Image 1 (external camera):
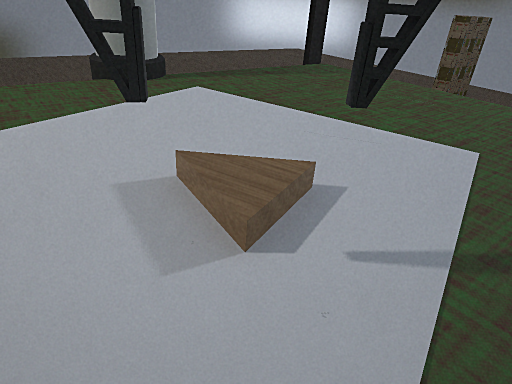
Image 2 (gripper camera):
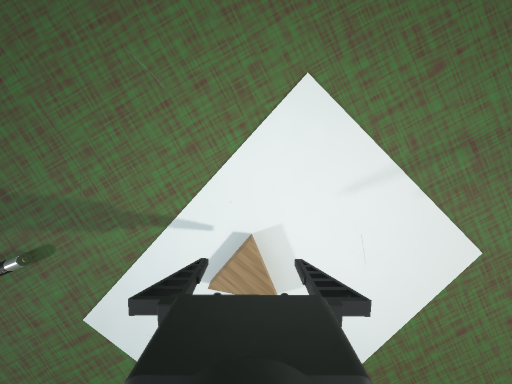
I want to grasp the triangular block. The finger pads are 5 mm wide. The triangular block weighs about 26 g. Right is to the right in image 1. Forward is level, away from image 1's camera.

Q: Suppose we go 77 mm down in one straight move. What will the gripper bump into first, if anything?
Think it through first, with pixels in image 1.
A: Path of the gripper's tip: (252, 103) to (241, 272)
Height above the table: 63 mm to -13 mm
After 63 mm, a finger hits the table at (155, 256).
Answer: The table
